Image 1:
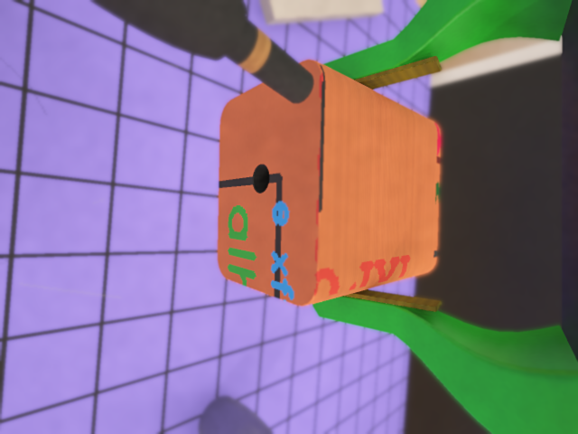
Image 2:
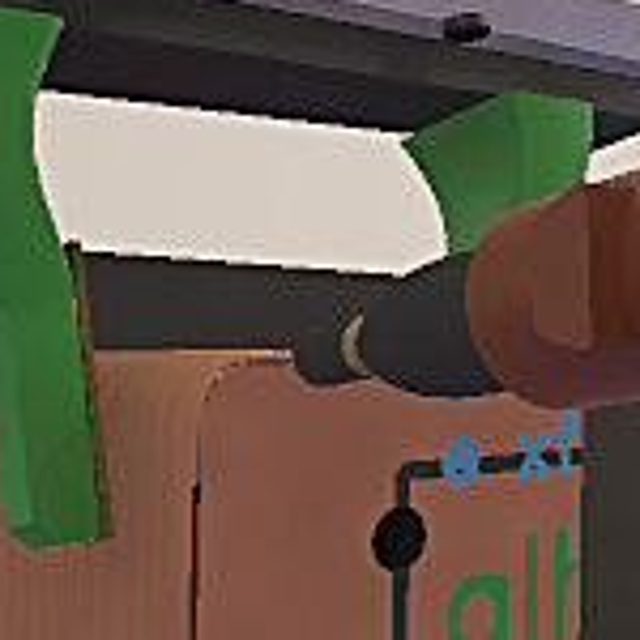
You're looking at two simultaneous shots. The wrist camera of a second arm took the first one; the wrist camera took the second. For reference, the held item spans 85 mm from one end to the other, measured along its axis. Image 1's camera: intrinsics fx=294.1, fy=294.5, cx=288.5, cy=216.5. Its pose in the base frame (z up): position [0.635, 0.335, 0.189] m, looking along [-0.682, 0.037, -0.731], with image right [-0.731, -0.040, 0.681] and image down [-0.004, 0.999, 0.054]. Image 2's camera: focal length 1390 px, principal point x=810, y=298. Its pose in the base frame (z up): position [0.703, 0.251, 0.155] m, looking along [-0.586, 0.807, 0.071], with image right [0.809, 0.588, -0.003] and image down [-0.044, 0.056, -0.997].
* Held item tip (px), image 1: x=301, y=88
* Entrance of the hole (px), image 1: x=260, y=178
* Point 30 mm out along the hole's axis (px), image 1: x=74, y=157
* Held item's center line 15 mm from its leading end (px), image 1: x=214, y=21
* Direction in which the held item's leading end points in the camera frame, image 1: [0.66, 0.17, 0.73]
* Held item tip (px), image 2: x=320, y=357
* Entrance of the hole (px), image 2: x=399, y=539
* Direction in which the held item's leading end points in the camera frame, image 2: [-0.70, 0.13, 0.70]
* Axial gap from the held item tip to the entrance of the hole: 4.6 mm
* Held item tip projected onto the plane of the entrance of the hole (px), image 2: x=287, y=357
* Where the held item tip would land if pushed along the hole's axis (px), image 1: x=322, y=97
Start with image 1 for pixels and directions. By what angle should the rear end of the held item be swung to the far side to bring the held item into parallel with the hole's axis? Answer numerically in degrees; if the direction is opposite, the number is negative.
4
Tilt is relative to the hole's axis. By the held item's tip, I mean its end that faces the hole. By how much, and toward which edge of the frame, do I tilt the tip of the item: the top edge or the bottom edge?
11° toward the top edge
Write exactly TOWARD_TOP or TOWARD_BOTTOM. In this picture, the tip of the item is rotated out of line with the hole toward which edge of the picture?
TOWARD_BOTTOM
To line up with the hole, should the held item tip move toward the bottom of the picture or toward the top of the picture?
Down
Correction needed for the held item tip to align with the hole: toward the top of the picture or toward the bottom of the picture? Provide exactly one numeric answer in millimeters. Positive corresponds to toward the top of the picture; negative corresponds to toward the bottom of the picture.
-15.8
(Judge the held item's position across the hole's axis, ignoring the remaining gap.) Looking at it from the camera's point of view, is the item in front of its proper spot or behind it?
front
